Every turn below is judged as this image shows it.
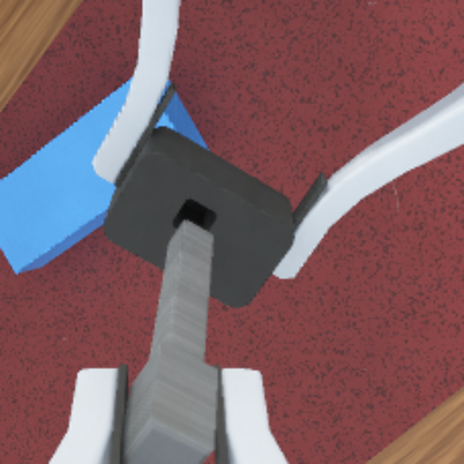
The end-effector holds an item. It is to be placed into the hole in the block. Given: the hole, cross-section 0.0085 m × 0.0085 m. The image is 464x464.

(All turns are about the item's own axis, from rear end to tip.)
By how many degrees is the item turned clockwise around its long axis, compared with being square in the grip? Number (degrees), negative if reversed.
+30
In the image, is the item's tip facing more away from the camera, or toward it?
away
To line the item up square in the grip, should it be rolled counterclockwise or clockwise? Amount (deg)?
counterclockwise, 30 degrees
